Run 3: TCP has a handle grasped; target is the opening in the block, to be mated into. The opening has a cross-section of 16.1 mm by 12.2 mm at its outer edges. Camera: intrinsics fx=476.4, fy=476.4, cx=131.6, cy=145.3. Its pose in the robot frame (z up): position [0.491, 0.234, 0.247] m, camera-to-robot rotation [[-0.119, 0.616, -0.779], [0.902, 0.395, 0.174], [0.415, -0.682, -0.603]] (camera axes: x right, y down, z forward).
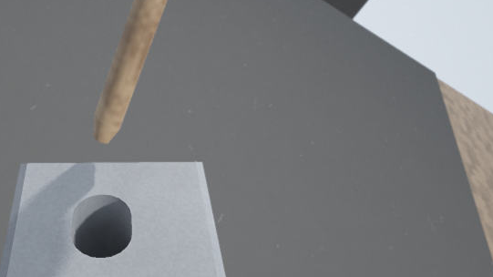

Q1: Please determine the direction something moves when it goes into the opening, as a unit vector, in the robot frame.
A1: [-0.07, 0.39, -0.92]
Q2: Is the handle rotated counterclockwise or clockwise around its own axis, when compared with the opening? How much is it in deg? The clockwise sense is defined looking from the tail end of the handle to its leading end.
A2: 5° counterclockwise
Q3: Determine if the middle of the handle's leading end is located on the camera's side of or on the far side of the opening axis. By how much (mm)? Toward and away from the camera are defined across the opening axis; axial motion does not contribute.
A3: 18.0 mm to the far side
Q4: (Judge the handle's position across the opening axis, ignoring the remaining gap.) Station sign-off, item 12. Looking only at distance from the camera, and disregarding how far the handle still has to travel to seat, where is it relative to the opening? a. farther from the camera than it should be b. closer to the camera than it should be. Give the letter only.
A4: a
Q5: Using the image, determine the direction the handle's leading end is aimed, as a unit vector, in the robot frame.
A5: [0.35, 0.10, -0.93]
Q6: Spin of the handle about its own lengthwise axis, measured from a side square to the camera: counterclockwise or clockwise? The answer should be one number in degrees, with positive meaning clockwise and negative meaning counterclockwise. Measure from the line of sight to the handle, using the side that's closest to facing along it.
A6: -14
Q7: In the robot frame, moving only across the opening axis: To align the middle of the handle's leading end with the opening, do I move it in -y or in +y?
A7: +y
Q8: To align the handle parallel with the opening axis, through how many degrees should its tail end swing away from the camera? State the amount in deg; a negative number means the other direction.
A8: -22
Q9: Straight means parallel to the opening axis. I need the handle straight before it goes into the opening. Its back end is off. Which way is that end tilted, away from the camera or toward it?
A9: Away from the camera.
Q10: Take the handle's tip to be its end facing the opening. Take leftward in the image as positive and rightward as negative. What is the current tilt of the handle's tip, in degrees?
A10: 20°
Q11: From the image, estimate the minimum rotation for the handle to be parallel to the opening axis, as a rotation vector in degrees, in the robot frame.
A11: [16, 23, 9]
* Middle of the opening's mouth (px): [101, 224]
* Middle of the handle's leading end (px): [100, 138]
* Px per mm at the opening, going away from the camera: 3.9
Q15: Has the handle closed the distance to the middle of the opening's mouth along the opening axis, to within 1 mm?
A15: No
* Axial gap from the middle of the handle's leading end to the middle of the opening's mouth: 7.4 mm
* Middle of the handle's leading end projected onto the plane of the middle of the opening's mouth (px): [101, 162]
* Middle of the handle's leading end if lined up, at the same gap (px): [101, 200]
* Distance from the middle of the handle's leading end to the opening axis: 18.0 mm
